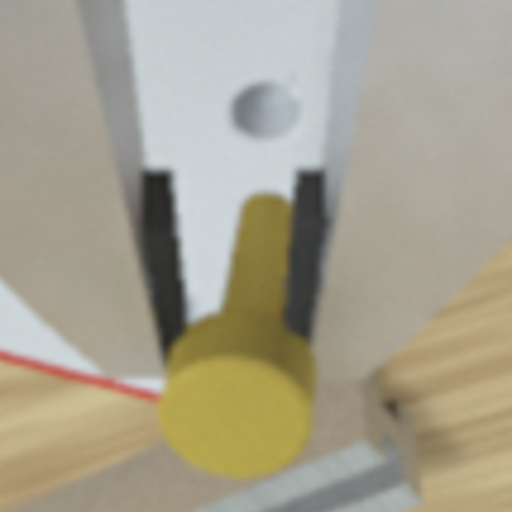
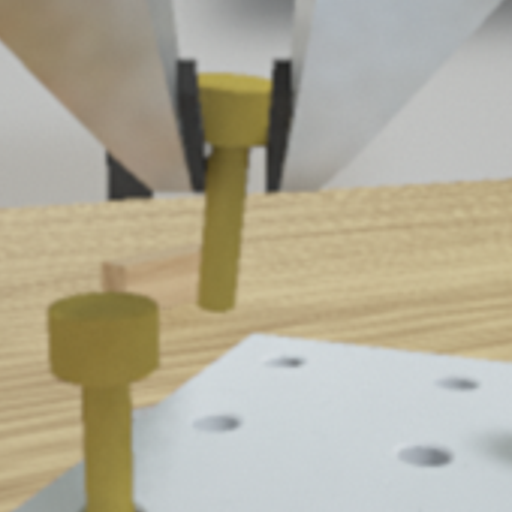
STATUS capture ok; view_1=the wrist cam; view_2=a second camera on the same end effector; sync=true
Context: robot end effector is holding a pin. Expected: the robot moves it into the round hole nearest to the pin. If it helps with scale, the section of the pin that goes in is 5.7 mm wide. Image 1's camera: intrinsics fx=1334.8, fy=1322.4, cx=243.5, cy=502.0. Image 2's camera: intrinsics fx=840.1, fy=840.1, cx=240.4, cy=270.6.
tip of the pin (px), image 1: (267, 216)
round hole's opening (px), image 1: (266, 115)
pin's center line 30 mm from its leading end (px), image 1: (237, 406)
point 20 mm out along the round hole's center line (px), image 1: (268, 238)
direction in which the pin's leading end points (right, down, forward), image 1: [0.09, -0.67, 0.74]
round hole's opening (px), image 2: (216, 420)
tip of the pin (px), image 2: (215, 304)
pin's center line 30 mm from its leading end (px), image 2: (234, 96)
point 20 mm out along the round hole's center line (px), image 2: (215, 292)
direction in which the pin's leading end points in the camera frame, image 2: [-0.09, 0.93, 0.36]
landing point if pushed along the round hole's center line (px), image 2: (216, 424)
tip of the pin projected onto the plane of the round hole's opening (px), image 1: (265, 104)
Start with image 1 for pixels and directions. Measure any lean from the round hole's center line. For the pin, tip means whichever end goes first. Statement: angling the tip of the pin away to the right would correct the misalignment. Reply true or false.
false
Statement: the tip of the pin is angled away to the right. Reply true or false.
true
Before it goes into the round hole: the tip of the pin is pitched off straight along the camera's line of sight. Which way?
Away from the lens
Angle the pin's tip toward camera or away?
toward
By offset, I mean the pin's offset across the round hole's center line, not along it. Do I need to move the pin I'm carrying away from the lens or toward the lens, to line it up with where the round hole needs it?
I need to move it away from the lens.
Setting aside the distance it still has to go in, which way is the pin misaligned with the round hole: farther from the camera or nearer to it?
Nearer
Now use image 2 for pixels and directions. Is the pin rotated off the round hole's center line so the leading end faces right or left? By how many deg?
left, 5°
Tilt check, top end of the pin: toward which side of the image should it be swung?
Left
